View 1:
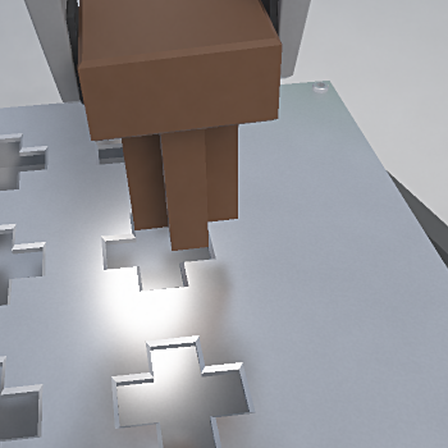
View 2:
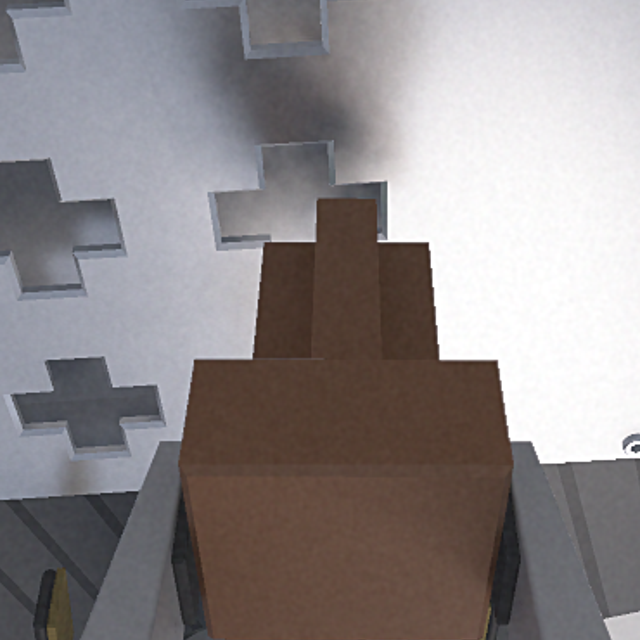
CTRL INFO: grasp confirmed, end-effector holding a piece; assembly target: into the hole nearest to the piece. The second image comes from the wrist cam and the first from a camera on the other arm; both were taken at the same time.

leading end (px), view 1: (184, 215)
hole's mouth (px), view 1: (157, 247)
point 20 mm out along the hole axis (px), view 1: (155, 193)
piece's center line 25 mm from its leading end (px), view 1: (179, 141)
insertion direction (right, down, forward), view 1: [0.03, 0.75, 0.66]
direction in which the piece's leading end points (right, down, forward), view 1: [0.09, 0.74, 0.67]
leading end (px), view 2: (346, 259)
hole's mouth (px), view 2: (299, 216)
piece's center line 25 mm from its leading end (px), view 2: (346, 366)
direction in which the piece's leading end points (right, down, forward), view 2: [0.00, -0.67, 0.74]
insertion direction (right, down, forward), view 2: [-0.06, -0.67, 0.74]
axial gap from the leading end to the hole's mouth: 11.7 mm
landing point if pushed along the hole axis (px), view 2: (342, 216)
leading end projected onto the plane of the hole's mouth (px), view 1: (184, 246)
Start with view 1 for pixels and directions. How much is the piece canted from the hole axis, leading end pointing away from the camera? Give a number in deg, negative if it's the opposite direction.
1
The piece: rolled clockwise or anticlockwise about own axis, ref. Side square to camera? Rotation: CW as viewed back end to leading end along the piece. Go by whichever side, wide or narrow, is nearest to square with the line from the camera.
anticlockwise
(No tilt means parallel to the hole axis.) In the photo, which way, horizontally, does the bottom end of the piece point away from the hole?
Right
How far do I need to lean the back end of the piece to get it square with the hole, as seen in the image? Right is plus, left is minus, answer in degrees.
3°
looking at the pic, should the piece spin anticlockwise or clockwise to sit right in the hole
anticlockwise
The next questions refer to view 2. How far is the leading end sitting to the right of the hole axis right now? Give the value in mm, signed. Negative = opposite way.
7.6
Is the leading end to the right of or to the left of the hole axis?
right
